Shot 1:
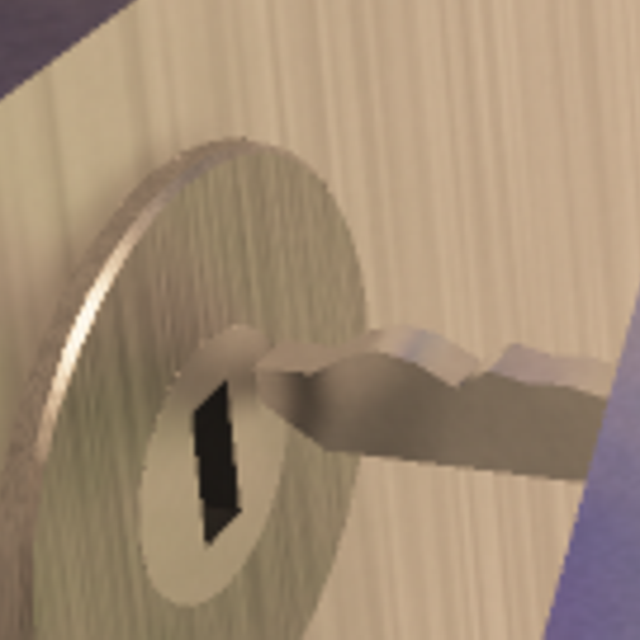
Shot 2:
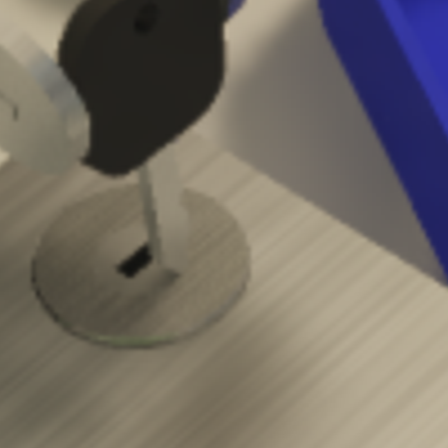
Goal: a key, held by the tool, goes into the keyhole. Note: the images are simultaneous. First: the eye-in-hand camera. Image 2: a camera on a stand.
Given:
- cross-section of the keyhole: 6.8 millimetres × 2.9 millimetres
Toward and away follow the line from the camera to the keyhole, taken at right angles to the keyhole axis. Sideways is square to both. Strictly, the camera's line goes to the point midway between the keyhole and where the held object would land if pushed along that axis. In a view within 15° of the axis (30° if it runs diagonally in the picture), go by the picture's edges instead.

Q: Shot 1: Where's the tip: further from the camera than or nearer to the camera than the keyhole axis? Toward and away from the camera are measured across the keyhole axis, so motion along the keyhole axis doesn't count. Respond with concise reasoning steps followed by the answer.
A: Shot 1: tip at [271, 371], keyhole at [215, 463]
Shot 2: tip at [177, 266], keyhole at [140, 259]
Let g be the gap along the axis, d the offset away from shot 1's camera, and s the offset downward in shot 1
s ≈ -4.3 mm
In shot 1 it looks 1.5 mm out along the axis: 0.87 g + 0.49 d + 0.01 s = 1.5
In shot 2 it looks -1.7 mm out along the axis: 0.69 g - 0.72 d - 0.02 s = -1.7
Solving: g = 0.2 mm, d = 2.7 mm
So: further
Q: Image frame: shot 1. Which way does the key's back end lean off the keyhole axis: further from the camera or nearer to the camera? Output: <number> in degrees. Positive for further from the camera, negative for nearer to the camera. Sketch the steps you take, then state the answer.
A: If it were straight, the key would be seen about 61° from end-on
It's seen about 57° from end-on
Its back end leans 61 - 57 = 4° nearer to the camera, so its tip points further from the camera
So: -4
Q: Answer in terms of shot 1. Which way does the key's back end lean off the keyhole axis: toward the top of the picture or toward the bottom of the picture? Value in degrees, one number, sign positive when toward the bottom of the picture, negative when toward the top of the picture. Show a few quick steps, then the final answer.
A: Tip at [271, 371]
10 mm back along its center line: [461, 393]
If it were straight, that would be at [466, 403]
The difference has a component of 9.2 px toward the top of the picture
At about 23.48 px/mm, that's 9.2 / 23.48 = 0.4 mm
Its back end leans asin(0.4 / 10) = 2° that way, so its tip points toward the bottom of the picture
So: -2
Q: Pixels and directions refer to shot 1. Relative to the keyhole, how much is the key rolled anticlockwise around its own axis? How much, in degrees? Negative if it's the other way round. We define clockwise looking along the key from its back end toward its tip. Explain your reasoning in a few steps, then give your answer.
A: Across its tip, its midline runs from [267, 353] to [274, 388]
Matched to the keyhole, that would run from [268, 353] to [274, 389]
So it's rolled about 2° anticlockwise
So: 2
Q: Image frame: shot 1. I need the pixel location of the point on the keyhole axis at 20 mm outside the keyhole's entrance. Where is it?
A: [622, 536]
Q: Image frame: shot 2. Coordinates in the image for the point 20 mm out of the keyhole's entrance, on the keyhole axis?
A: [115, 148]
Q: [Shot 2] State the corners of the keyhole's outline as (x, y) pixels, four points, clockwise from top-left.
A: [113, 269], [150, 239], [166, 249], [130, 279]
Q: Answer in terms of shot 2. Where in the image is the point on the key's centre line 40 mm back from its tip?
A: [136, 17]
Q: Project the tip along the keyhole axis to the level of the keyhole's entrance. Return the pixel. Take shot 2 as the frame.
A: [177, 267]
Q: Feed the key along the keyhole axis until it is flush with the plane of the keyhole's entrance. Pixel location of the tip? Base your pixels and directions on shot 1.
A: [266, 370]
